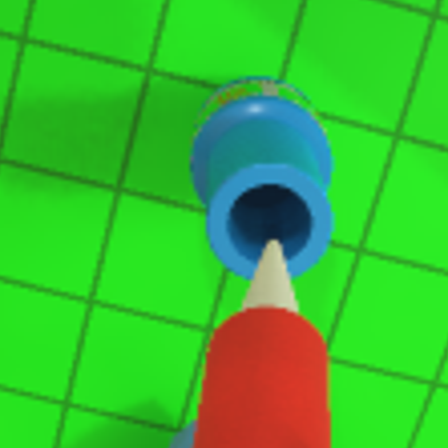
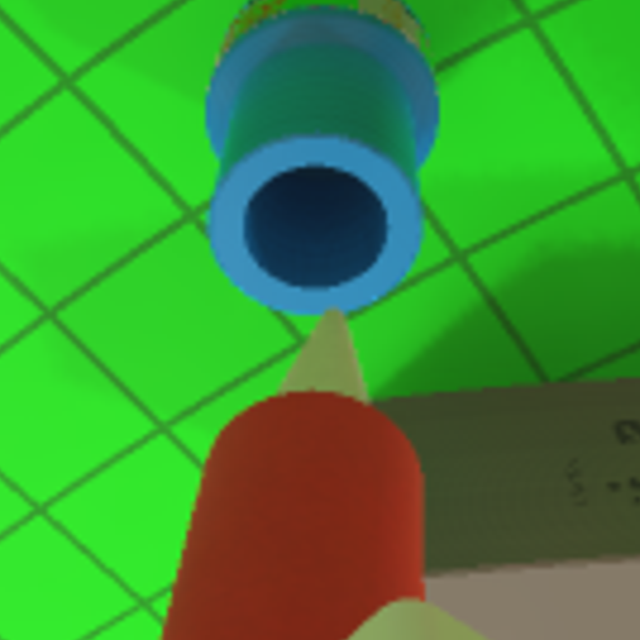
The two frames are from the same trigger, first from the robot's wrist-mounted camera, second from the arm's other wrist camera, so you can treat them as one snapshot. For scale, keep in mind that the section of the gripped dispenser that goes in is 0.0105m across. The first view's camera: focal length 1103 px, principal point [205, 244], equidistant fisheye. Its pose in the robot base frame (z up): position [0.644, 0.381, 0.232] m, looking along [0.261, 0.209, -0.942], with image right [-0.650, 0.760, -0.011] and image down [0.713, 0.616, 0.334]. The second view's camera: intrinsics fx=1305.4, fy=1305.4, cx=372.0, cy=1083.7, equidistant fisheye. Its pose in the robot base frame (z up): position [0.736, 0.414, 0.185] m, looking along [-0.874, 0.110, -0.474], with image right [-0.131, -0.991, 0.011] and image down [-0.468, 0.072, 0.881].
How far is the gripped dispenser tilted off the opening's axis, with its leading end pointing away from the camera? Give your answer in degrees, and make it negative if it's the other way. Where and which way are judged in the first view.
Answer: -5
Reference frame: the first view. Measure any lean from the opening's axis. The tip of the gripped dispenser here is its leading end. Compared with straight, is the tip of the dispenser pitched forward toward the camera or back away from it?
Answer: The tip is pitched forward toward the camera.
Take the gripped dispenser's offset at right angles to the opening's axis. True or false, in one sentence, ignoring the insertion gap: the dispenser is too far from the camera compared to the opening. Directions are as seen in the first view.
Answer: False, it is not too far from the camera.
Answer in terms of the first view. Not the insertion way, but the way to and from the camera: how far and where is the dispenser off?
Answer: 2.4 mm too close to the camera
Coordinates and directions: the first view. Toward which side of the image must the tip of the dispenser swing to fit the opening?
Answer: Left
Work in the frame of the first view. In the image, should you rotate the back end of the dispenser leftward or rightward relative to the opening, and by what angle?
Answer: Rightward, 5°
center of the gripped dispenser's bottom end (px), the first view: [273, 246]
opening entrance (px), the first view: [269, 224]
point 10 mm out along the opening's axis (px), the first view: [272, 245]
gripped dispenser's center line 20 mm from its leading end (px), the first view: [269, 311]
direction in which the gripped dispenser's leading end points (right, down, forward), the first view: [0.08, -0.43, 0.90]
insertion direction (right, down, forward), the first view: [0.01, -0.33, 0.94]
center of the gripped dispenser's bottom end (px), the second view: [333, 318]
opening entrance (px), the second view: [315, 228]
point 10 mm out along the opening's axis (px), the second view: [312, 270]
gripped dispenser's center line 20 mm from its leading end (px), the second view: [321, 412]
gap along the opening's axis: 17.4 mm
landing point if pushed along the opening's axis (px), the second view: [335, 240]
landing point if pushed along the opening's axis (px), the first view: [268, 211]
